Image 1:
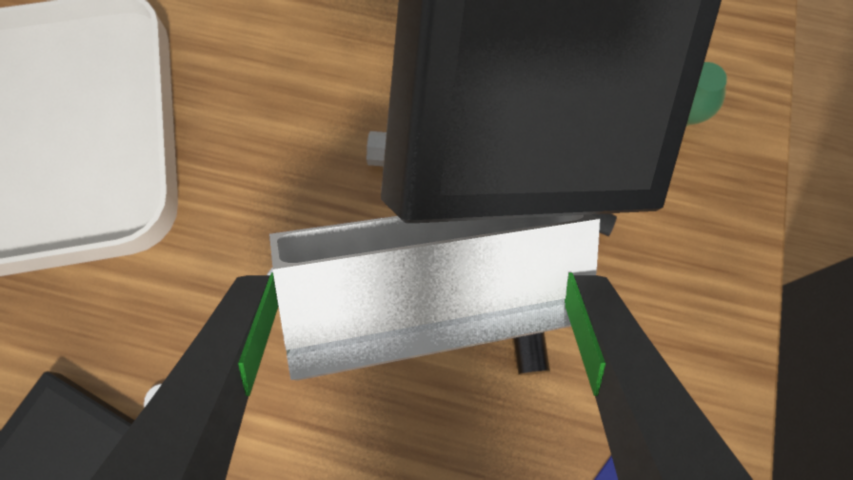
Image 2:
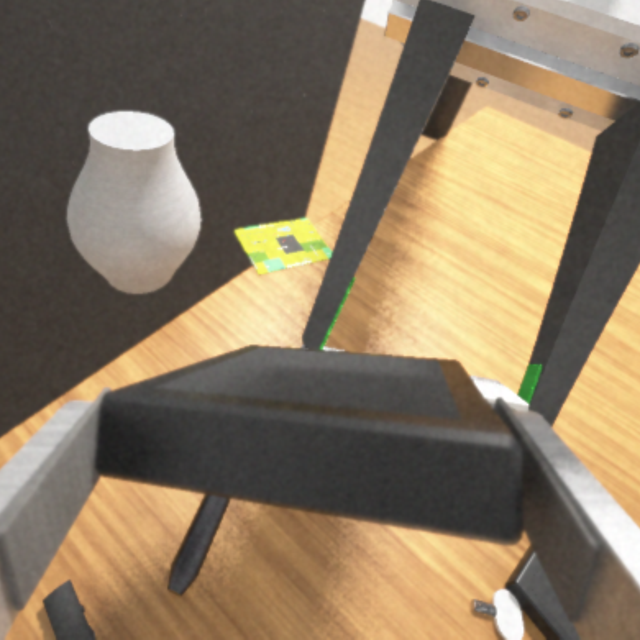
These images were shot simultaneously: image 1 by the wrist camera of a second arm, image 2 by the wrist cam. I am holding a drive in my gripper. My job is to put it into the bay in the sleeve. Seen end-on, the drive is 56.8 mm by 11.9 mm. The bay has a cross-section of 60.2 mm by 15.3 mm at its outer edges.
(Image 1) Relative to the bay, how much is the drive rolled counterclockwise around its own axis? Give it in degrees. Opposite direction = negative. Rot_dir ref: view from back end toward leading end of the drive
8.3

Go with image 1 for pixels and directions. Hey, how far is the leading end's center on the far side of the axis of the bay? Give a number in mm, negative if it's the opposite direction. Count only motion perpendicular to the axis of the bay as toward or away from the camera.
-2.6

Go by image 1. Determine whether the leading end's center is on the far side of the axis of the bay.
no

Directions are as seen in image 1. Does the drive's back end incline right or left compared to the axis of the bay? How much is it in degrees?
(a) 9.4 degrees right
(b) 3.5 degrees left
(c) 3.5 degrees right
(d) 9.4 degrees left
a

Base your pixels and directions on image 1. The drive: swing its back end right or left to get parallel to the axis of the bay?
left

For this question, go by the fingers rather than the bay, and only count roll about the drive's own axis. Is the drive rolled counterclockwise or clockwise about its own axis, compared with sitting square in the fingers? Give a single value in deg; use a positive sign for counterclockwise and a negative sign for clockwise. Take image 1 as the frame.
-0.8
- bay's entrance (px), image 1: (433, 226)
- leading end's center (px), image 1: (530, 207)
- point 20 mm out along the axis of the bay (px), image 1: (428, 125)
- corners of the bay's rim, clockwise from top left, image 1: (276, 235), (554, 195), (590, 217), (280, 265)
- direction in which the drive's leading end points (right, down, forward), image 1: [-0.11, 0.92, 0.38]
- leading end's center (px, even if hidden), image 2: (347, 374)
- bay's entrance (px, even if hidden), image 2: (403, 414)
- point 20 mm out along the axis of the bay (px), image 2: (415, 448)
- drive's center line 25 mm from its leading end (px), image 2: (329, 398)
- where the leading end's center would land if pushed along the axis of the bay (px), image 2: (347, 369)
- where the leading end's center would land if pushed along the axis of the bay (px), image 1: (529, 229)
